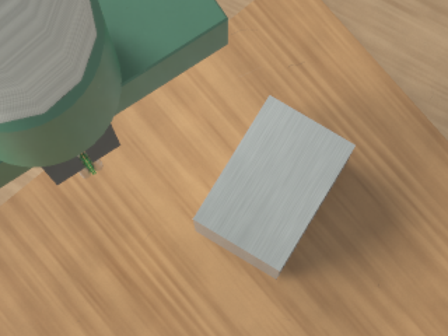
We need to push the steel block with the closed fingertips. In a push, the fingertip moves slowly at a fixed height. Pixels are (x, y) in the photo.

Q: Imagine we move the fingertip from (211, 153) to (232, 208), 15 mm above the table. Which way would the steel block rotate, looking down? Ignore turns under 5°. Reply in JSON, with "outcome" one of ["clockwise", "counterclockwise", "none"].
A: {"outcome": "counterclockwise"}
